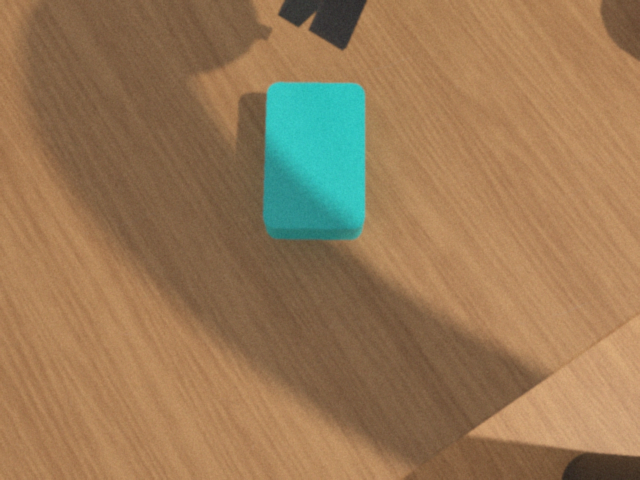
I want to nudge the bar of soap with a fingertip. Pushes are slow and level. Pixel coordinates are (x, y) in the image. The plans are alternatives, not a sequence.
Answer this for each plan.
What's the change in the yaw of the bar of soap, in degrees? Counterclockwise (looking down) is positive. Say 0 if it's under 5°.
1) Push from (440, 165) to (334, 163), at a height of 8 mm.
0
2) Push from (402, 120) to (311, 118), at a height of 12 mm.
32
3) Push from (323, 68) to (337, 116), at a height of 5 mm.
-17
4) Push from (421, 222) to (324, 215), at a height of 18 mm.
-24
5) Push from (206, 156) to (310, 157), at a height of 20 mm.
0
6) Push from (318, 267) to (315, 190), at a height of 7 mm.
0
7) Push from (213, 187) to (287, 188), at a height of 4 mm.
24
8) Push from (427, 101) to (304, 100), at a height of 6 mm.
33
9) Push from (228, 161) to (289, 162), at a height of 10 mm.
0
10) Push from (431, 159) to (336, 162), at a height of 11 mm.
0
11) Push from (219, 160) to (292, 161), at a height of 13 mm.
0
